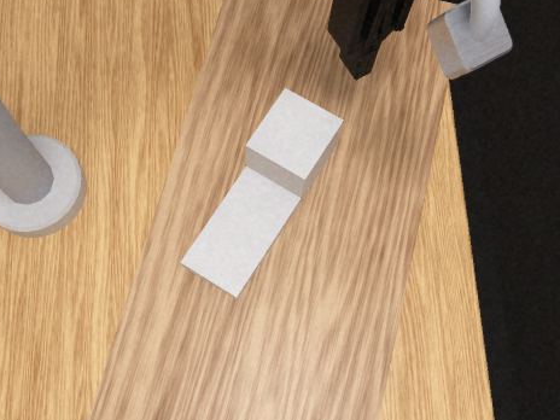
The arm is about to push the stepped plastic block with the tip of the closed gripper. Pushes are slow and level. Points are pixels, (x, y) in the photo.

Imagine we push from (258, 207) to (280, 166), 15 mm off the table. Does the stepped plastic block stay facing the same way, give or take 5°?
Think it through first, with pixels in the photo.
In the photo, it goes mostly up.
The center of mass is at (278, 171).
The push's line passes through the center of mass.
Pushing up, through the center of mass, slides it with almost no turn.
Answer: Yes
